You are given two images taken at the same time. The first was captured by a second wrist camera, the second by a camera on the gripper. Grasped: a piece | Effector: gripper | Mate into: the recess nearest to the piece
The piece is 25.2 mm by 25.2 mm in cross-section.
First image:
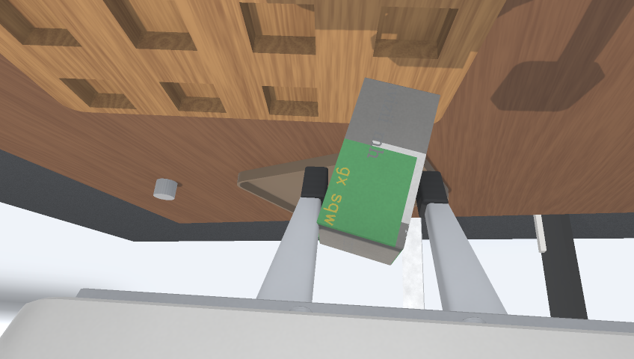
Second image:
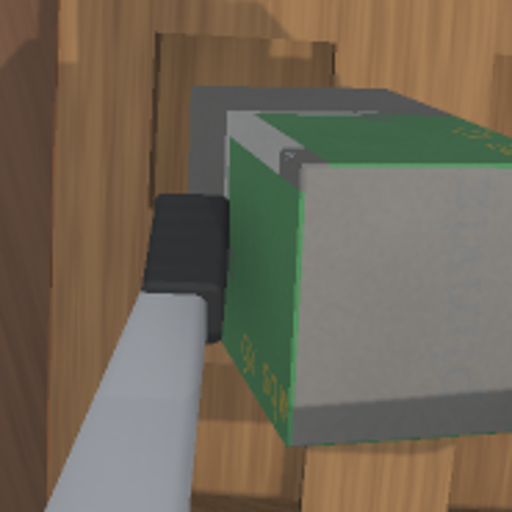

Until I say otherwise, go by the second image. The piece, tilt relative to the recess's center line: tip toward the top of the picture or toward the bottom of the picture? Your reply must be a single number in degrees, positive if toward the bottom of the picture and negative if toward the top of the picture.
-2
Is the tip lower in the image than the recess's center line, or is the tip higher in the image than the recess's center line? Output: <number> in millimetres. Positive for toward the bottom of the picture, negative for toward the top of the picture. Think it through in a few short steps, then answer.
Tip at (285, 185), recess at (240, 126)
Gap along the axis ≈ 35.3 mm
Pushed straight in, it lands at (284, 146)
Its miss has a component of 19.7 px toward the bottom of the picture
Scale that way ≈ 6.37 px/mm
Offset = 19.7 / 6.37 = 3.1 mm
Answer: 3.1
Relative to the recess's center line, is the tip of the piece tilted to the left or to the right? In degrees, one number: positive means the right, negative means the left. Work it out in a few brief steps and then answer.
Tip at (285, 185)
50 mm back along its center line: (422, 297)
If it were straight, that would be at (285, 281)
The difference has a component of 139.3 px to the right
At about 11.29 px/mm, that's 139.3 / 11.29 = 12.3 mm
Its tail end leans asin(12.3 / 50) = 14° that way, so its tip points to the left
Answer: -14
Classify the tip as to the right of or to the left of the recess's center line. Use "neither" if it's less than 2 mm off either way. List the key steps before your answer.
Tip at (285, 185), recess at (240, 126)
Gap along the axis ≈ 35.3 mm
Pushed straight in, it lands at (284, 146)
Its miss has a component of 44.4 px to the right
Scale that way ≈ 6.43 px/mm
Offset = 44.4 / 6.43 = 6.9 mm
Answer: Right
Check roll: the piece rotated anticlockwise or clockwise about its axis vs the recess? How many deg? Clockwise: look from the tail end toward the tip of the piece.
Anticlockwise, 1°
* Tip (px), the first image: (396, 106)
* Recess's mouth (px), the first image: (411, 34)
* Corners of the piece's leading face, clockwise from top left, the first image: (365, 76), (440, 94), (423, 133), (360, 117)
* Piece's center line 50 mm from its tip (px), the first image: (359, 237)
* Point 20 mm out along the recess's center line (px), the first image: (413, 76)
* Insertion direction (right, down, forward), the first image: [0.06, -0.93, 0.36]
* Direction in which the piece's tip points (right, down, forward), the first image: [0.31, -0.88, 0.36]
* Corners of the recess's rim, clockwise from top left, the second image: (155, 32), (336, 42), (324, 220), (147, 209)
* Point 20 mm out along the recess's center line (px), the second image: (235, 144)
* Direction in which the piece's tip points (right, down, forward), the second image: [-0.18, -0.24, 0.96]
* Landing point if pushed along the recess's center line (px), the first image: (395, 29)
